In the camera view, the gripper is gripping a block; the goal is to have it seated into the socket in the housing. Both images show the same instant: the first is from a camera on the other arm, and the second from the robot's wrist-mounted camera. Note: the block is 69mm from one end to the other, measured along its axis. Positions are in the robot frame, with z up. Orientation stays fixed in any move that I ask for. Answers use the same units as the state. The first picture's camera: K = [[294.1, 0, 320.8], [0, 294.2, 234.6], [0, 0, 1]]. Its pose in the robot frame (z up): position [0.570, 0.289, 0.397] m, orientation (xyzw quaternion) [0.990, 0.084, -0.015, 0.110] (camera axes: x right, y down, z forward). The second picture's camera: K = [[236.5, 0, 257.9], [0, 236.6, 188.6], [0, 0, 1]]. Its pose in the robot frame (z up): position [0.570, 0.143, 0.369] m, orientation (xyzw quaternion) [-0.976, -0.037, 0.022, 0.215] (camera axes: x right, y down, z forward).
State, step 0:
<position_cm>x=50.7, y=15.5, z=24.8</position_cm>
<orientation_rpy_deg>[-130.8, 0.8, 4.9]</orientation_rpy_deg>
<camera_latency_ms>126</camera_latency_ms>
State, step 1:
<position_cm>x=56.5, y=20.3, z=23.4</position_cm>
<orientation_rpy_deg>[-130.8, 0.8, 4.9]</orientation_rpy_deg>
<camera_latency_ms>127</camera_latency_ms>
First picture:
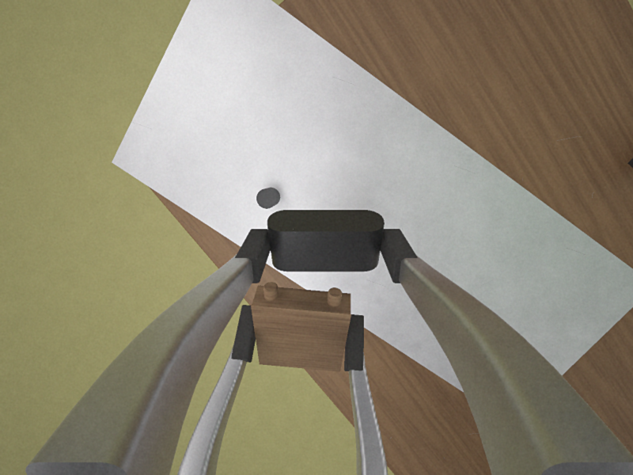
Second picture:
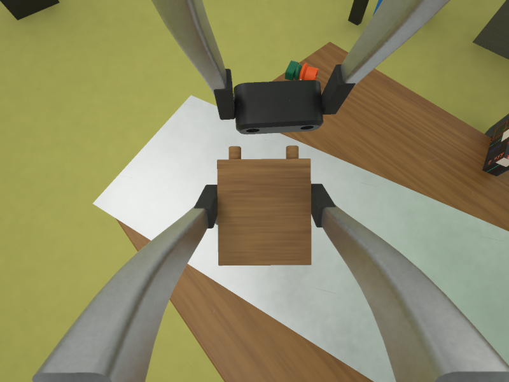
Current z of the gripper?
23.4
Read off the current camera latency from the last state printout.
127 ms
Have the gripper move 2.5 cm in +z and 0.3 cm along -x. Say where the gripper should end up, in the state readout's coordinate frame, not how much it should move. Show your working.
Now at x=56.5, y=20.3, z=23.4
Move by x=-0.3, y=0.0, z=2.5
x: 56.5 - 0.3 = 56.2
y: 20.3 + 0.0 = 20.3
z: 23.4 + 2.5 = 25.9
=> x=56.2, y=20.3, z=25.9
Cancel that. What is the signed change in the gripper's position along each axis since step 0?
x=5.8, y=4.8, z=-1.4
